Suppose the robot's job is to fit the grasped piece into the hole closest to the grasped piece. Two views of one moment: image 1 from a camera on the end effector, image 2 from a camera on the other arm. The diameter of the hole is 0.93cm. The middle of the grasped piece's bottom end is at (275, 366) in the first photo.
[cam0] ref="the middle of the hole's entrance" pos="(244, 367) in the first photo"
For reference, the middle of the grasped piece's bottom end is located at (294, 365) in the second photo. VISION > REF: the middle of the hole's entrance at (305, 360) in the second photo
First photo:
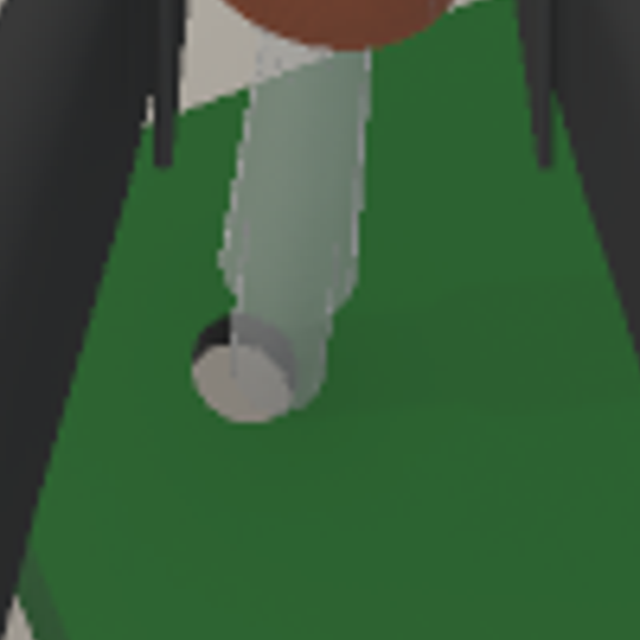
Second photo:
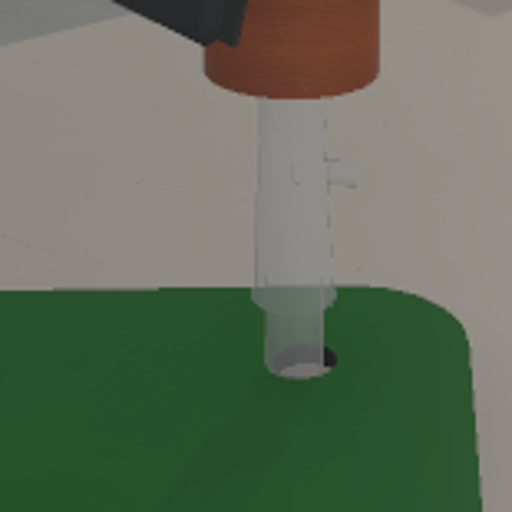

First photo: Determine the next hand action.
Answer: Tilt the grasped piece's tail end 4° right, pivoting on its bottom. Move the grasped piece 2.6 mm left. Then slide it straight in.
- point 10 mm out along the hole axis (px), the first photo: (264, 273)
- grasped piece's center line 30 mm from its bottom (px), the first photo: (312, 74)
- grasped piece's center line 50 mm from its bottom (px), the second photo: (291, 24)
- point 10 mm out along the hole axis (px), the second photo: (301, 300)
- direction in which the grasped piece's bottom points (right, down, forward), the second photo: [-0.04, 0.87, 0.50]
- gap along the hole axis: 0.6 mm
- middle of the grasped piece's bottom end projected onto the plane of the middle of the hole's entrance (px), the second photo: (294, 368)
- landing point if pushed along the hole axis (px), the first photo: (274, 371)
